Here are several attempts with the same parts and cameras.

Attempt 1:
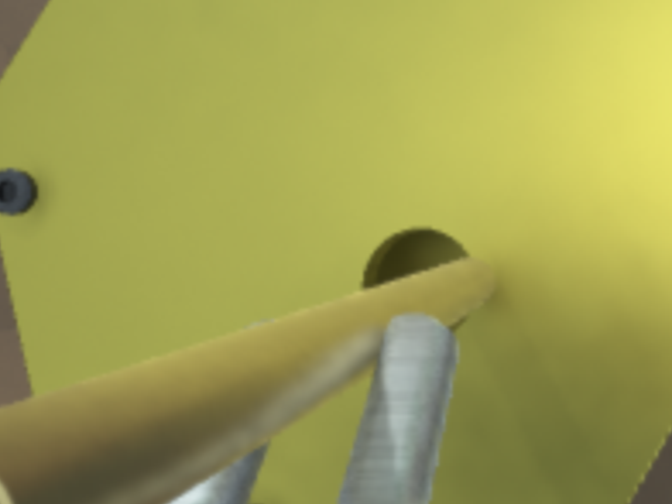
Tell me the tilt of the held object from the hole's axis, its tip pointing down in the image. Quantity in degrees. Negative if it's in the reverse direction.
-3.2
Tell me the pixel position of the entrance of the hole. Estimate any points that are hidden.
(419, 285)

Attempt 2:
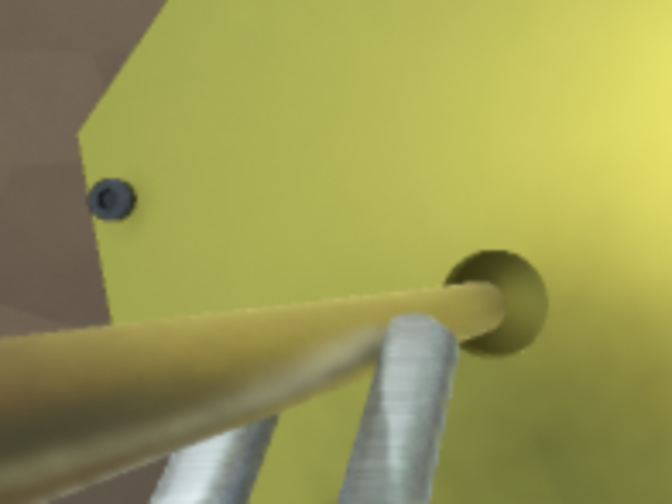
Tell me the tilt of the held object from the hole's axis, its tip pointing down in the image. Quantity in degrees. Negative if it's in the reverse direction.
0.0
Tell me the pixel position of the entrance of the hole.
(493, 304)

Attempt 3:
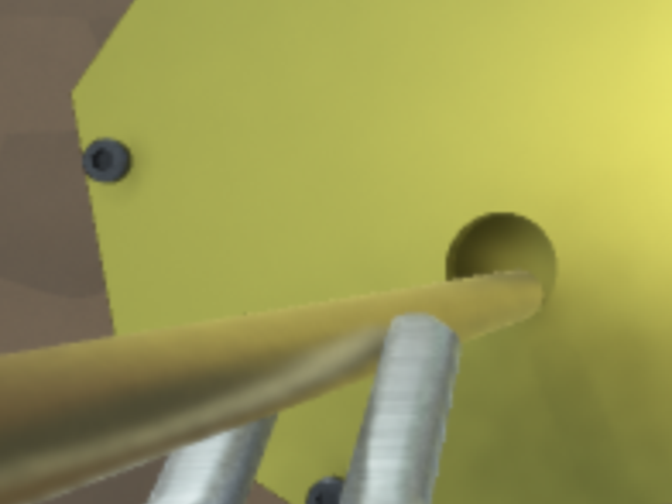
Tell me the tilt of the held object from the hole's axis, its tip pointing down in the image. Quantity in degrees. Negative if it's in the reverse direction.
-1.7
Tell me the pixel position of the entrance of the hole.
(501, 268)

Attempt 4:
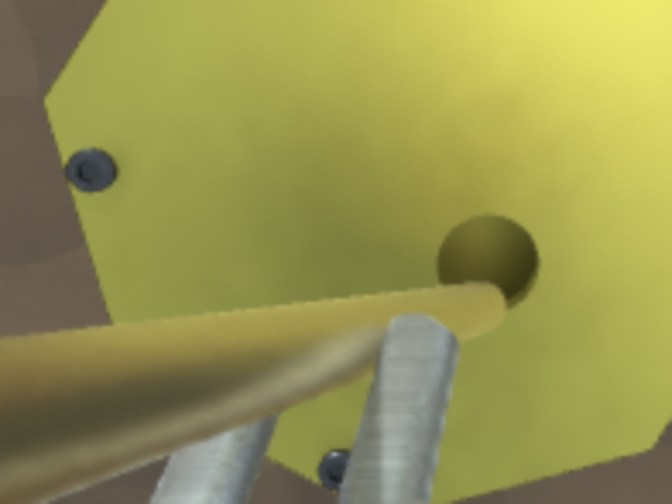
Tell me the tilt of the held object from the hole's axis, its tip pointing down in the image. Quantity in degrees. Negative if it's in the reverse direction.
11.8
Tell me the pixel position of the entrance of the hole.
(488, 264)

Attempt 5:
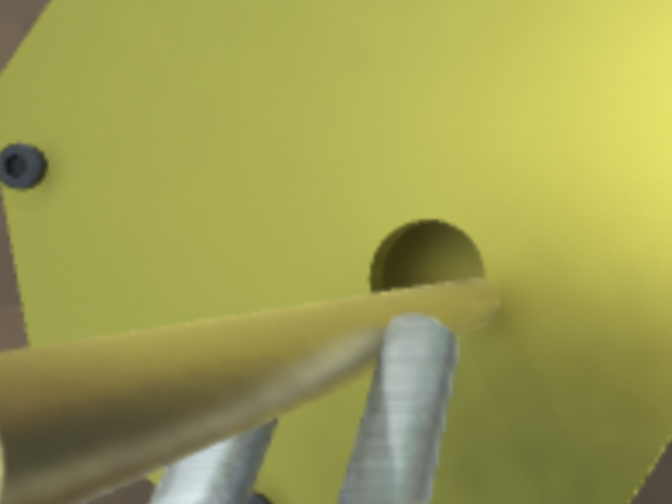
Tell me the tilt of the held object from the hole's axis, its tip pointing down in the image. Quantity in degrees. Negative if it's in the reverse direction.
-0.6
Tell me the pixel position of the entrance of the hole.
(427, 277)

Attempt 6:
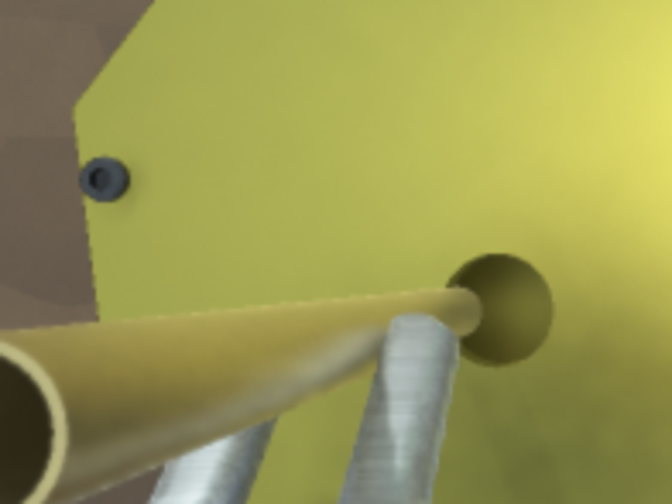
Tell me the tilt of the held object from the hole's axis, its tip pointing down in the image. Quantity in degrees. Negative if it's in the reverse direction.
0.7
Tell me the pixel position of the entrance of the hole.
(496, 310)

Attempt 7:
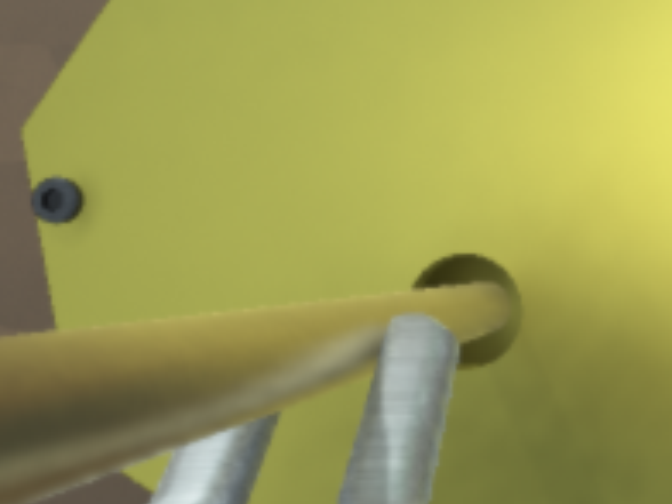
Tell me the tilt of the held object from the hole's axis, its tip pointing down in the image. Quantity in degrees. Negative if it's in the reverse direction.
0.0
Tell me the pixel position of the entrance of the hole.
(464, 311)

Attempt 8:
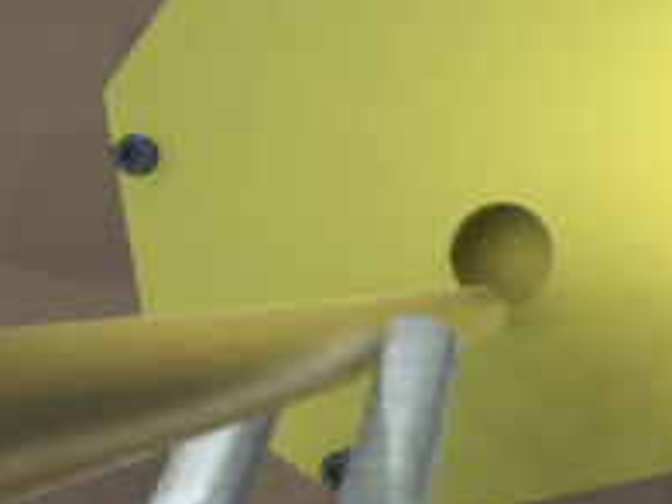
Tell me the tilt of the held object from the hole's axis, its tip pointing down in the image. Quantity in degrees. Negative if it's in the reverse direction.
0.0
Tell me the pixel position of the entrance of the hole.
(501, 254)
